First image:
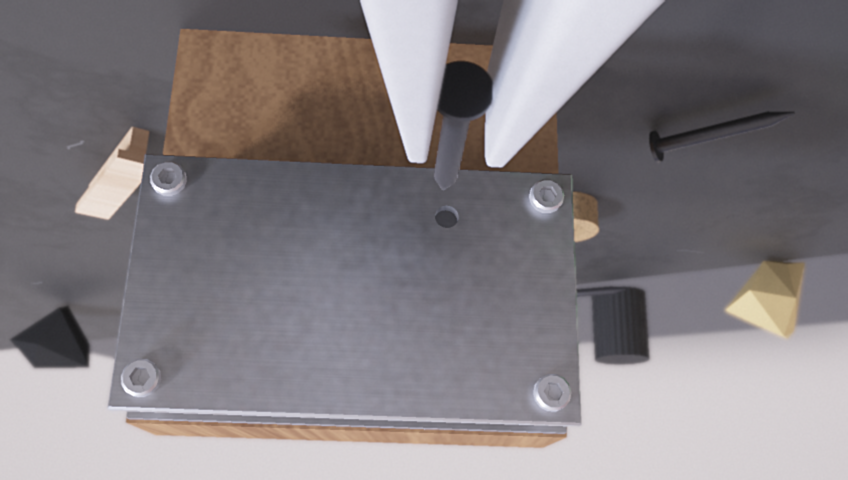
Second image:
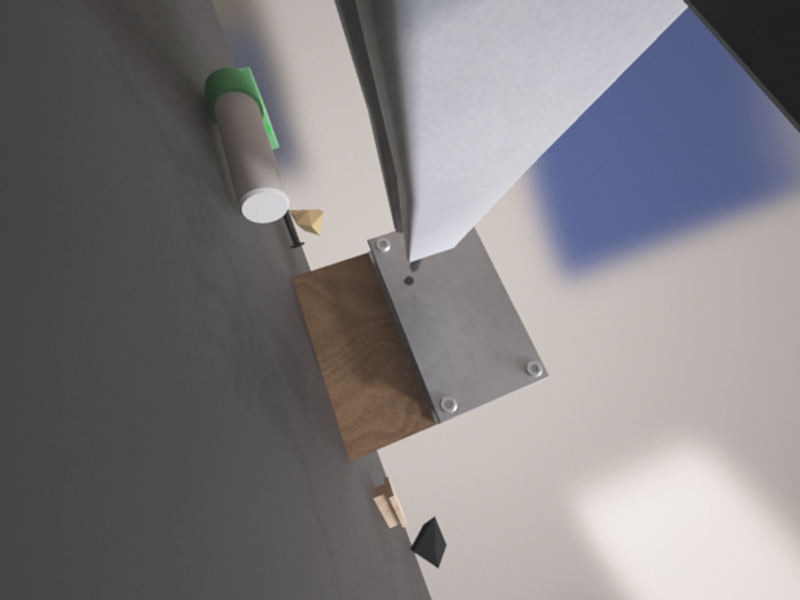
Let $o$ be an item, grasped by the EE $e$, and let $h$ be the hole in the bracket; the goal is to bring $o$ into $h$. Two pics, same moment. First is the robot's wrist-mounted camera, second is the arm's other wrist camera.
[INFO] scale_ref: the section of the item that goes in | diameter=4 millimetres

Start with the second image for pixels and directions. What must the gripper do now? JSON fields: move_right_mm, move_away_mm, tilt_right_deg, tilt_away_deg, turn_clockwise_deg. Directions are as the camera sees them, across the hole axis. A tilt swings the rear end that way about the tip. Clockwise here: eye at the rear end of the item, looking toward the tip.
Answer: {"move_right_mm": -1.0, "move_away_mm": 1.6, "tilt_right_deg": -1, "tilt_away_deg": 0, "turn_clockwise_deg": 0}
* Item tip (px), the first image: (443, 188)
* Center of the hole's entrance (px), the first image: (446, 216)
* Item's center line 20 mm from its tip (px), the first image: (452, 139)
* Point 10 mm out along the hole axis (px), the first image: (451, 197)
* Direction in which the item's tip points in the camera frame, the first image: [-0.04, 0.31, 0.95]
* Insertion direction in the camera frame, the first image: [-0.06, 0.33, 0.94]
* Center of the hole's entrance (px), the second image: (408, 280)
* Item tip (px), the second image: (412, 272)
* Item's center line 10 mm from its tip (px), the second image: (415, 262)
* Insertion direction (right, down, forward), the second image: [-0.06, 0.33, 0.94]
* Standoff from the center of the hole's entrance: 13.7 mm
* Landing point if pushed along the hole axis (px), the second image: (410, 284)
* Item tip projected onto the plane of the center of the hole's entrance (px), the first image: (436, 216)
